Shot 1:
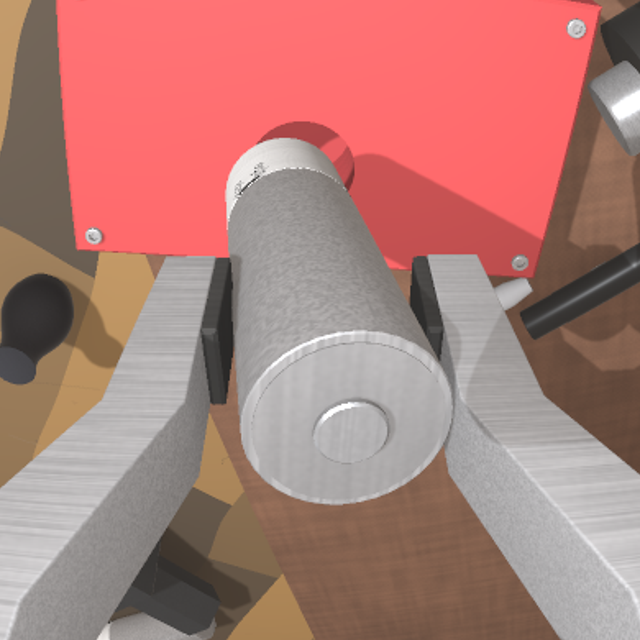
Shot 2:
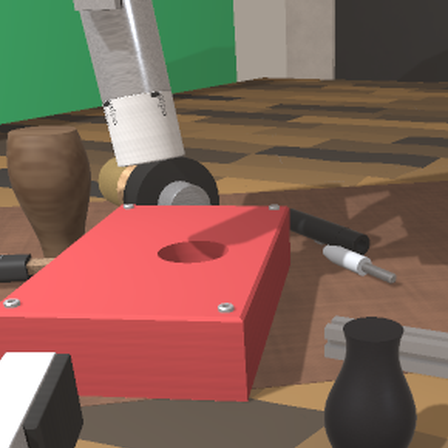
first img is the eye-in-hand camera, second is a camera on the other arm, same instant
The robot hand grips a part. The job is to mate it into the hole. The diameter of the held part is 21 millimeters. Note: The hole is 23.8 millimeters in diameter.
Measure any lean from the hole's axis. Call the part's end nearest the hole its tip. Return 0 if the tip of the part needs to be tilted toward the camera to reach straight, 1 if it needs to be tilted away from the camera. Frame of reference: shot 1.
0
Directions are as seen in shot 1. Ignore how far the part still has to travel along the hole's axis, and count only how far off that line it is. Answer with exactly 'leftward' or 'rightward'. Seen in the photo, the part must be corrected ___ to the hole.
rightward
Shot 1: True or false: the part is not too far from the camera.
True
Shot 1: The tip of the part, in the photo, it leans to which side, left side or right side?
left
